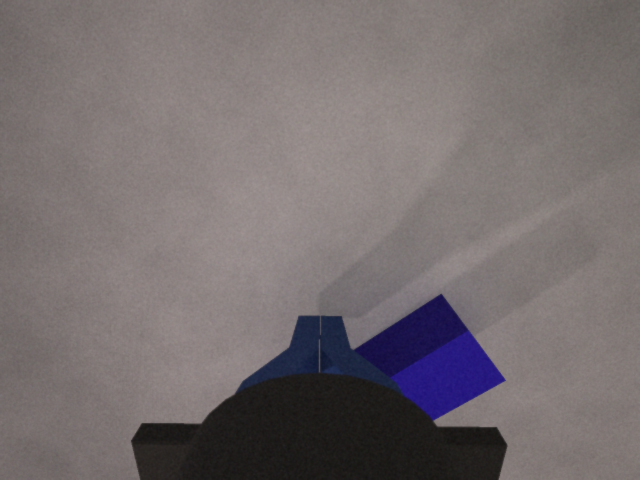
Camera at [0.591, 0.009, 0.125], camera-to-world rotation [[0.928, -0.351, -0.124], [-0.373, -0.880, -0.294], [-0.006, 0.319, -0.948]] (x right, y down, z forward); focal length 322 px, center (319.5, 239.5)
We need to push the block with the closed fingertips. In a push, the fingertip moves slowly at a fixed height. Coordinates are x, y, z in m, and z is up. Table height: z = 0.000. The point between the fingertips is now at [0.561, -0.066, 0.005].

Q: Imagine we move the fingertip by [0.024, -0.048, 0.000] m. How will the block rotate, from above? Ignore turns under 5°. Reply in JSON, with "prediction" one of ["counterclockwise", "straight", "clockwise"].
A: {"prediction": "counterclockwise"}
